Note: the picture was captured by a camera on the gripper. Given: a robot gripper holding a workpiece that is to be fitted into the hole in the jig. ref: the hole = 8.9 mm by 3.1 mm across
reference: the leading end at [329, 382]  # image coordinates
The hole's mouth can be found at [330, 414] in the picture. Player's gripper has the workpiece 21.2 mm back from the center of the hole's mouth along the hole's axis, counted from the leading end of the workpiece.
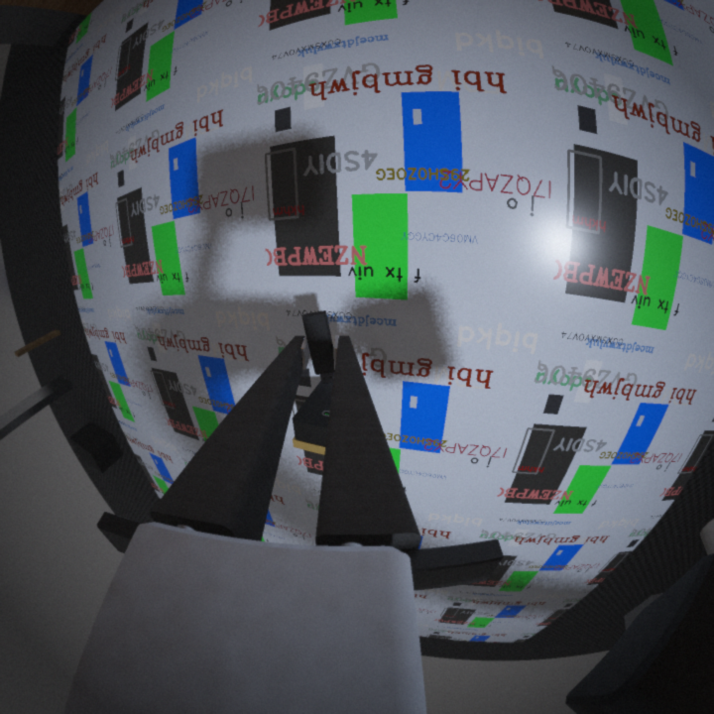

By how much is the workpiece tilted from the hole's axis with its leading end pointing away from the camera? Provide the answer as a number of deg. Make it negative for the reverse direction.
-4.7

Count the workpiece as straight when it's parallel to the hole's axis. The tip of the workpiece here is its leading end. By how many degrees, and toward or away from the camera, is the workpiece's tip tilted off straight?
4.7 degrees, toward the camera.

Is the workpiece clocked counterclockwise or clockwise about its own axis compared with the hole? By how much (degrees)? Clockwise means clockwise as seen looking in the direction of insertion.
Unclear from this view: somewhere between 4.0 deg counterclockwise and 32.0 deg counterclockwise. I'd look again from closer, or from another side.

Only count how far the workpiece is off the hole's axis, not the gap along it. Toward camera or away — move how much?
2 mm toward the camera.

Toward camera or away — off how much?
2 mm away from the camera.

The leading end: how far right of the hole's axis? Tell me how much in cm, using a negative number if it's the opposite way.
0.0

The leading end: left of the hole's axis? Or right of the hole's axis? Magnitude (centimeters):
0.0 cm

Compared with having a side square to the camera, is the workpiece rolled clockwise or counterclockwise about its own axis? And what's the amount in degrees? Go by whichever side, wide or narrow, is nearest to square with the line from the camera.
Hard to tell from this view: somewhere between 16.0 deg clockwise and 12.0 deg counterclockwise. A closer look or another angle would help.

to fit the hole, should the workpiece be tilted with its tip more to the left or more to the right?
left

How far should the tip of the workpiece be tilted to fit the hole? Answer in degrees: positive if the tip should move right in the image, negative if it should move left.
-9.1°

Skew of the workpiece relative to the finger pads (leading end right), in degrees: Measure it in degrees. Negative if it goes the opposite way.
9.5

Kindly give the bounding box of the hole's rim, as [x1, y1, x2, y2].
[323, 411, 338, 416]

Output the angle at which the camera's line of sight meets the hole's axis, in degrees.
53.1 deg

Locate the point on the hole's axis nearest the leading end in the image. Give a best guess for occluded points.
[329, 383]

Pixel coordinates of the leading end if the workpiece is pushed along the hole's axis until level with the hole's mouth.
[330, 412]

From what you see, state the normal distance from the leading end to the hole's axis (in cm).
0.2 cm
